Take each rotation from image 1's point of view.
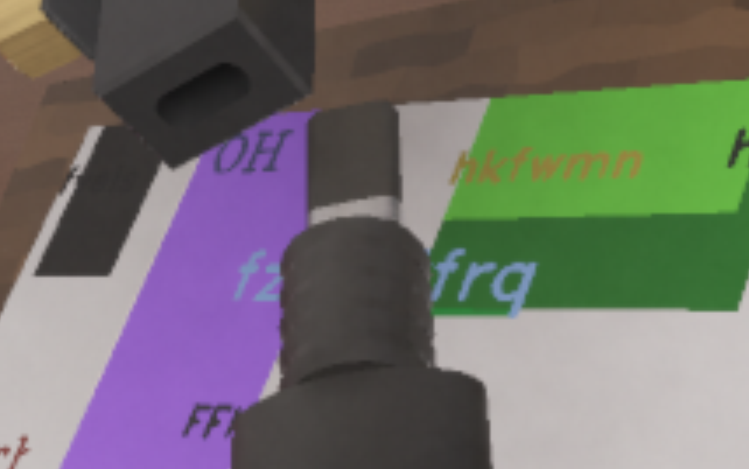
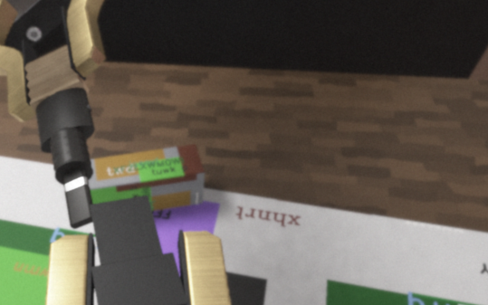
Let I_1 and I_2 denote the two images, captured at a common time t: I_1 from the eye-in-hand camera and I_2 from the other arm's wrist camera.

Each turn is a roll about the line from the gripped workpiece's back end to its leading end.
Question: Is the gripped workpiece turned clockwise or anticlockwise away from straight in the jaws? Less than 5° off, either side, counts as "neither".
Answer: Anticlockwise
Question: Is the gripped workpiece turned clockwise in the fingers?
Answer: No
